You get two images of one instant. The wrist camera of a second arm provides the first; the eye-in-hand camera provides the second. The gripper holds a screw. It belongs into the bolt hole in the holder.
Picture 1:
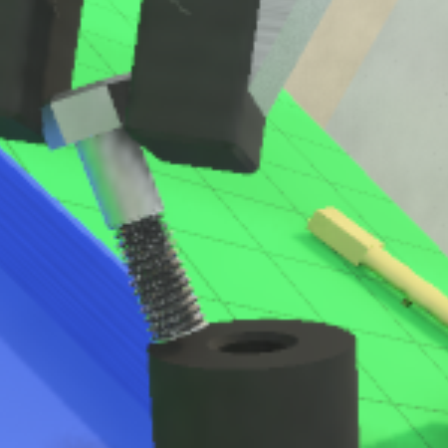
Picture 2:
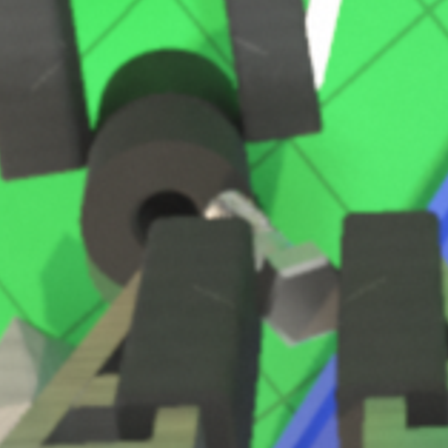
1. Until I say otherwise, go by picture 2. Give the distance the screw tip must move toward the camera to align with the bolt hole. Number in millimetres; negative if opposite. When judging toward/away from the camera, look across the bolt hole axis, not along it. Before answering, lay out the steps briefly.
Picture 2: tip at (227, 213), bolt hole at (168, 220)
Picture 1: tip at (180, 334), bolt hole at (252, 342)
Let g be the gap along the axis, d the offset away from picture 2's camera, and s the offset to the right in picture 2
s ≈ 5.8 mm
In picture 2 it looks -0.7 mm out along the axis: 0.4 g + 0.91 d - 0.05 s = -0.7
In picture 1 it looks 0.9 mm out along the axis: 0.97 g + 0.24 d + 0.05 s = 0.9
Solving: g = 0.8 mm, d = -0.8 mm
So: -0.8

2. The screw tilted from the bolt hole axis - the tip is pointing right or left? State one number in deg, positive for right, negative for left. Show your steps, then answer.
Tip at (227, 213)
20 mm back along its center line: (305, 299)
If it were straight, that would be at (235, 306)
The difference has a component of 71.1 px right
At about 11.58 px/mm, that's 71.1 / 11.58 = 6.1 mm
Its back end leans asin(6.1 / 20) = 18° that way, so its tip points left
So: -18
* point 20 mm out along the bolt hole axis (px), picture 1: (241, 97)
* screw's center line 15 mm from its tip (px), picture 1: (113, 159)
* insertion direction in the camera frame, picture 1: [0.00, 0.96, 0.27]
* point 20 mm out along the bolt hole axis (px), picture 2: (167, 314)
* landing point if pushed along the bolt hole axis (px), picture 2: (227, 210)
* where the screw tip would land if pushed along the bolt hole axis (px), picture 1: (181, 344)

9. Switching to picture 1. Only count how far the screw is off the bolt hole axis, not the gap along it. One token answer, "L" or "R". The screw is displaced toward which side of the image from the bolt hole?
L

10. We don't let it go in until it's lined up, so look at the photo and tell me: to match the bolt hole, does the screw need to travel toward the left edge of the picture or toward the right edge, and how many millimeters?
Toward the right edge, 5.8 mm
